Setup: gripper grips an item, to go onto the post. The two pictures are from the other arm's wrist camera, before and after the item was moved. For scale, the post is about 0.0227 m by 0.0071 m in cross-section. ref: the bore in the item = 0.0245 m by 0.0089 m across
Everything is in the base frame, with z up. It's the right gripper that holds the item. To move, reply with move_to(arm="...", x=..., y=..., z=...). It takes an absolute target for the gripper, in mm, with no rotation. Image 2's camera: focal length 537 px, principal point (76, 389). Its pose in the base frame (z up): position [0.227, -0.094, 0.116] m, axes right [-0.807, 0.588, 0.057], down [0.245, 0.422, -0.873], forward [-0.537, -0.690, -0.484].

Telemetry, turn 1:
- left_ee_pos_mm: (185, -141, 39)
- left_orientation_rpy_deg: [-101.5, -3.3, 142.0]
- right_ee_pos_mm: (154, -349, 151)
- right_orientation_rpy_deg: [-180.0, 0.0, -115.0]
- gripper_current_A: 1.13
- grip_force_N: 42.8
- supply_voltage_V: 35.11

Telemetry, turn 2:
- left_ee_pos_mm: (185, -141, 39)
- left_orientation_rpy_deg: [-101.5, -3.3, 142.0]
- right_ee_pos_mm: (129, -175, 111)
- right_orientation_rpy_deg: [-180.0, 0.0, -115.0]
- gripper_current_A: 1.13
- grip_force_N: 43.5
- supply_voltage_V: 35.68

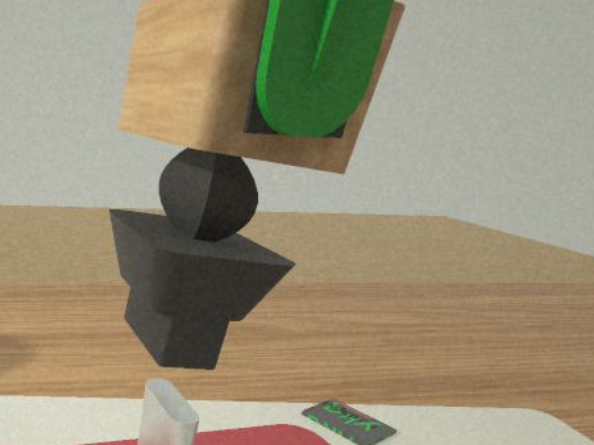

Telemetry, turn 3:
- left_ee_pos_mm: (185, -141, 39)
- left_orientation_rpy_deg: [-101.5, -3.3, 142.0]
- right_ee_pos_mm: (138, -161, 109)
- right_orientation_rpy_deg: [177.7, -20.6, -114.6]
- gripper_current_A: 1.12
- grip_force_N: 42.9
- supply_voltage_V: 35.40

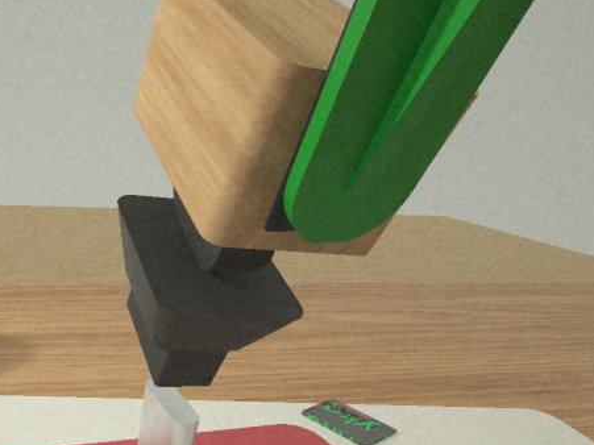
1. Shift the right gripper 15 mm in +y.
move_to(arm="right", x=138, y=-146, z=109)
